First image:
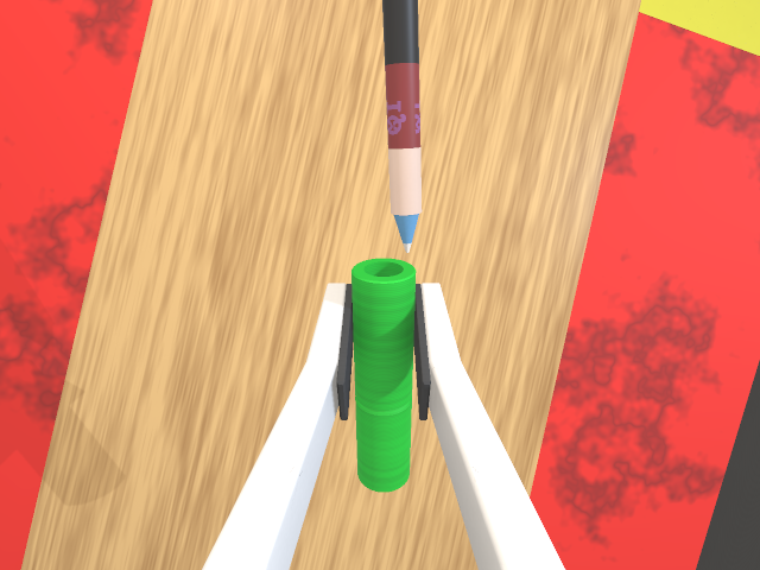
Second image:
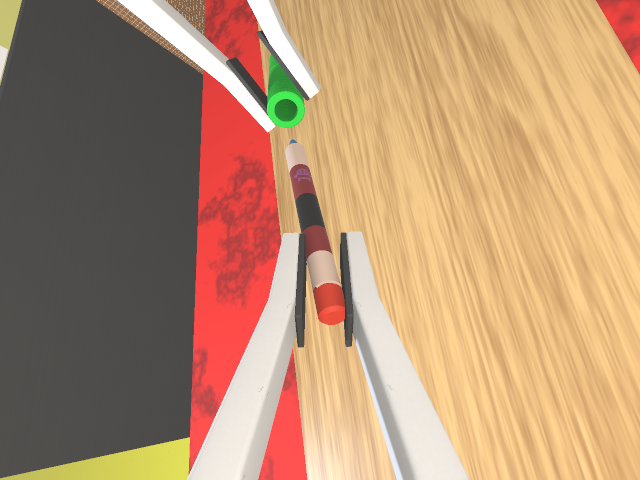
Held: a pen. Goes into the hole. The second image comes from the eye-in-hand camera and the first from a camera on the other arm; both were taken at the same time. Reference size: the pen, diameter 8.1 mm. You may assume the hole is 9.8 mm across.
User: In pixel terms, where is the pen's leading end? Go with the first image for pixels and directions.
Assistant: [407, 252]

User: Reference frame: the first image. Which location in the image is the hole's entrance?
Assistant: [383, 268]

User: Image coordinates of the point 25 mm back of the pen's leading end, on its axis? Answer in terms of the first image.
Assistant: [404, 155]

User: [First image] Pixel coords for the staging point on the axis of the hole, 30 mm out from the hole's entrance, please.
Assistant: [383, 141]

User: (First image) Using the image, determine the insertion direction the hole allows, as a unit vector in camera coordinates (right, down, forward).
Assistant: [0.00, 0.92, 0.40]

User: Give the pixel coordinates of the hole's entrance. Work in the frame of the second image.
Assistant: [286, 110]

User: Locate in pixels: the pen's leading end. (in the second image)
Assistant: [292, 138]

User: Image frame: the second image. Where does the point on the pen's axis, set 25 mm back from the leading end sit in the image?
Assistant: [299, 170]

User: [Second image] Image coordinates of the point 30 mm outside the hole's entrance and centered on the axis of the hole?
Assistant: [287, 144]

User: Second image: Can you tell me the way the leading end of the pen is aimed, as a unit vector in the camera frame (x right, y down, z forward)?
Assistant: [-0.17, -0.67, 0.72]

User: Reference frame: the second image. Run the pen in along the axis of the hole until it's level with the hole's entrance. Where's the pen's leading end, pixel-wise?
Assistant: [291, 138]

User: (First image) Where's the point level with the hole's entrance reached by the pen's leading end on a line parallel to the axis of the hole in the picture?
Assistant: [407, 253]

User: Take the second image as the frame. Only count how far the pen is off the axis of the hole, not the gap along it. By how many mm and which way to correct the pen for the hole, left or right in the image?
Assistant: 1.9 mm left

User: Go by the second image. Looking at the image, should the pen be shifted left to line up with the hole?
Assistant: Yes

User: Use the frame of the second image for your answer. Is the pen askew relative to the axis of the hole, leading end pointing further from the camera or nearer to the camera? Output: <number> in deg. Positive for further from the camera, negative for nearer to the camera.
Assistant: -2

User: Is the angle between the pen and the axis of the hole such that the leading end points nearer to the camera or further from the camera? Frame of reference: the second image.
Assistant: Nearer

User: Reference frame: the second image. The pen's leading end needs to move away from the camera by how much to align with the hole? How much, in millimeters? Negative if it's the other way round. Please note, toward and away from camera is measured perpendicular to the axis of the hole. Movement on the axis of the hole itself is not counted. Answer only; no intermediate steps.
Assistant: -12.8

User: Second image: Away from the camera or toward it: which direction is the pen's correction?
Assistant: Toward the camera.
